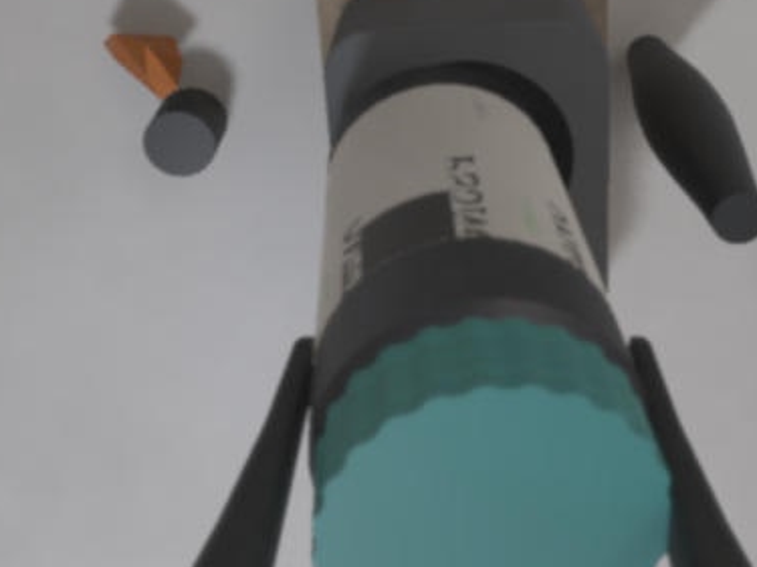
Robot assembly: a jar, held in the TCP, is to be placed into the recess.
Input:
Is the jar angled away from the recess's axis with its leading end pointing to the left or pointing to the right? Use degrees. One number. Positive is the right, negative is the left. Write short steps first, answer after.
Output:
Leading end at (436, 161)
50 mm back along its center line: (460, 309)
If it were straight, that would be at (436, 310)
The difference has a component of 23.7 px to the right
At about 6.54 px/mm, that's 23.7 / 6.54 = 3.6 mm
Its tail end leans asin(3.6 / 50) = 4° that way, so its leading end points to the left
Final answer: -4
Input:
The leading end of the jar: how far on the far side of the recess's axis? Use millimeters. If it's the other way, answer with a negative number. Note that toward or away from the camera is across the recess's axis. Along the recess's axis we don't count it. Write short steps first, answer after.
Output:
Leading end at (436, 161), recess at (466, 161)
Gap along the axis ≈ 2.8 mm
Pushed straight in, it lands at (436, 155)
Its miss has a component of 7.4 px nearer to the camera
Scale that way ≈ 4.42 px/mm
Offset = 7.4 / 4.42 = 1.7 mm
Final answer: -1.7
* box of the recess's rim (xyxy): [357, 60, 573, 255]
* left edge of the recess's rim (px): (357, 165)
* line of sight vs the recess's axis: 27°
